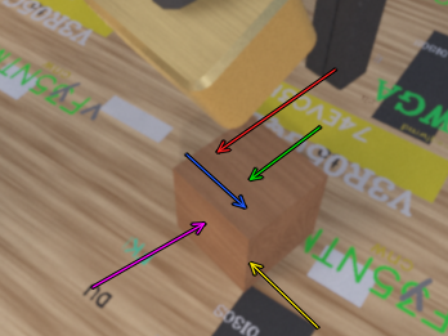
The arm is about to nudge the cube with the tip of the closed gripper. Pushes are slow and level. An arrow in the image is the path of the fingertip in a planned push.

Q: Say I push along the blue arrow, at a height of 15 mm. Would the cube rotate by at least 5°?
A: No
